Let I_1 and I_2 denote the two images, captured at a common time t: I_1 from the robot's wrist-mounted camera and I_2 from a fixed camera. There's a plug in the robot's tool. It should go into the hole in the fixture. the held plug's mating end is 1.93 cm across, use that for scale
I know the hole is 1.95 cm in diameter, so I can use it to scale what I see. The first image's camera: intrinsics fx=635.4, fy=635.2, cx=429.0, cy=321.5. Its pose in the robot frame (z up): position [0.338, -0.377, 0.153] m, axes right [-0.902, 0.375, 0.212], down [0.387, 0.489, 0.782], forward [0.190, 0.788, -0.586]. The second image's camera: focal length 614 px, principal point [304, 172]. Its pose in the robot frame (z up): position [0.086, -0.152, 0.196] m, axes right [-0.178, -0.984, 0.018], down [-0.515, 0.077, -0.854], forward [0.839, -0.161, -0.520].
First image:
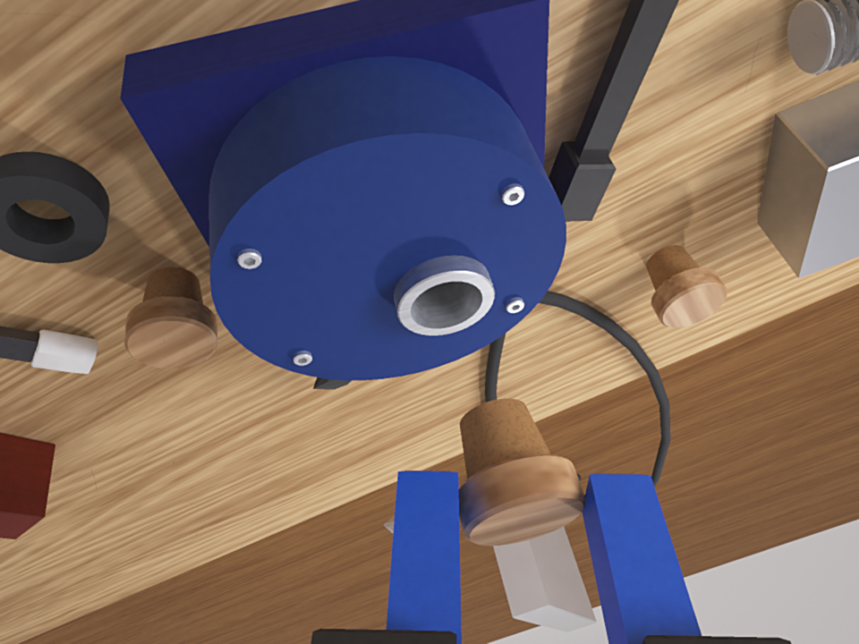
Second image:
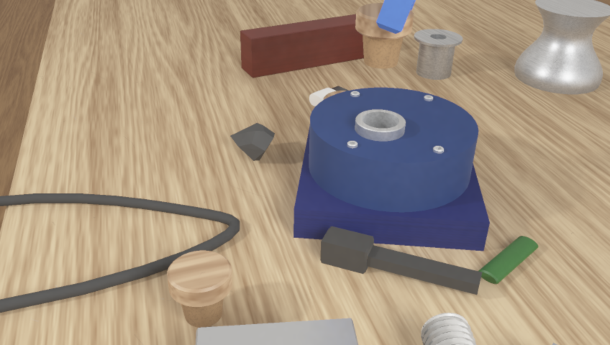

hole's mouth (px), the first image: [446, 306]
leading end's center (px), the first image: [493, 417]
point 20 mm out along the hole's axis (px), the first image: [465, 368]
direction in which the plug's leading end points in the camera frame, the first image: [-0.22, -0.78, 0.59]
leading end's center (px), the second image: [380, 62]
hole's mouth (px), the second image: [380, 119]
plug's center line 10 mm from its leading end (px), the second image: [382, 43]
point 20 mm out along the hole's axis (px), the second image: [383, 84]
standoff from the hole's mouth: 33 mm
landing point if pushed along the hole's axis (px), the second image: [375, 122]
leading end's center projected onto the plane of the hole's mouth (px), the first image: [459, 309]
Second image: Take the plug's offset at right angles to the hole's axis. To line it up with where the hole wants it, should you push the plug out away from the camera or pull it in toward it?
Push out
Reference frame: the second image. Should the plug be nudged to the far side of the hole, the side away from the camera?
Yes
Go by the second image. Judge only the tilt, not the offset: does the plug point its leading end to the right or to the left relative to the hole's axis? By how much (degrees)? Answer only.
0°
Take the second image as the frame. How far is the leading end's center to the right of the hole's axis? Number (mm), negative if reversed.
-3
